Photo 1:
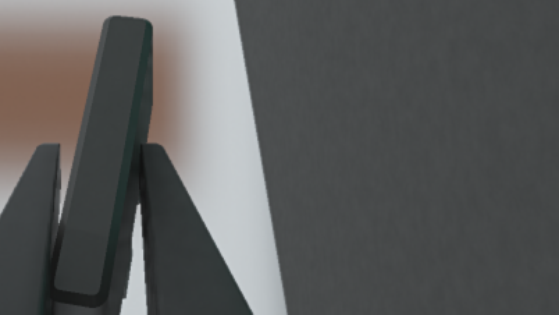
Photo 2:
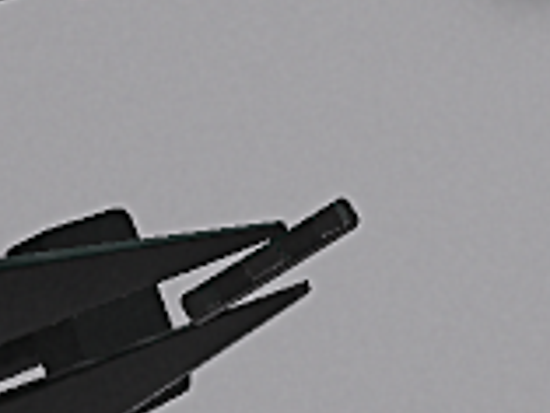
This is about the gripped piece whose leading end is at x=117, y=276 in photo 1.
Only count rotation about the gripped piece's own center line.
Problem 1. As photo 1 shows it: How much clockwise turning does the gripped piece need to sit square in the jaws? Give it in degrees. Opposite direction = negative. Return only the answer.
-10
